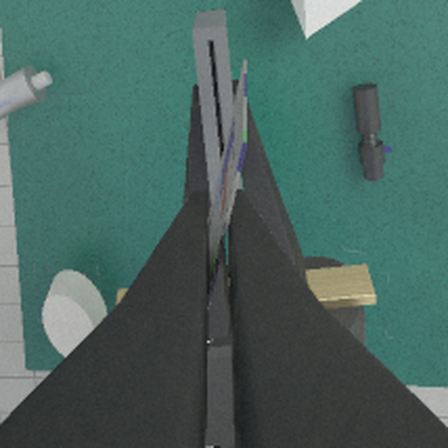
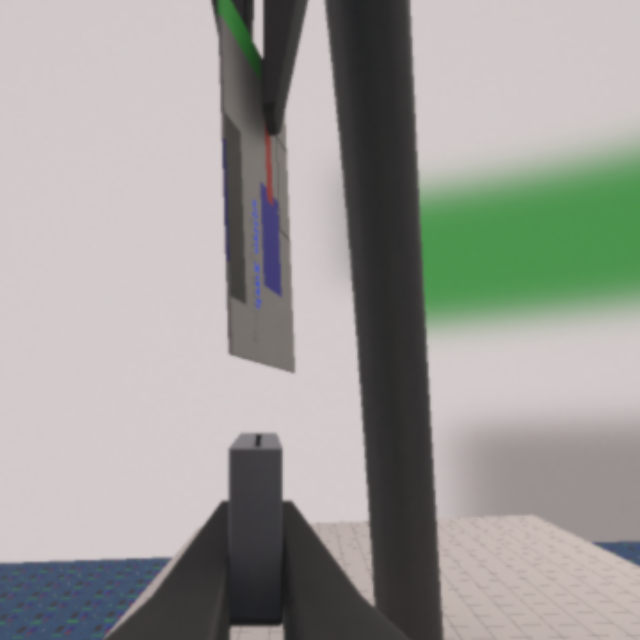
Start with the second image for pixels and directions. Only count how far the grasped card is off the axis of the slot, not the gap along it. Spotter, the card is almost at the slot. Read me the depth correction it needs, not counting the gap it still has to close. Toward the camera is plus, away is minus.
-1 mm
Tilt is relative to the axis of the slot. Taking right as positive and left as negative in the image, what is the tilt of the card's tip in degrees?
2.2°
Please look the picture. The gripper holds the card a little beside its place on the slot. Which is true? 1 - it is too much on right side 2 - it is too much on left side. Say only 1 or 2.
1
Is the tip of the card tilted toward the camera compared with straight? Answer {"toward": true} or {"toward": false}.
{"toward": true}
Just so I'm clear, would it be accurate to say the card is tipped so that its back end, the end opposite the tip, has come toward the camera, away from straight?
No
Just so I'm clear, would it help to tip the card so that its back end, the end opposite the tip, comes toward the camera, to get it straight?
Yes
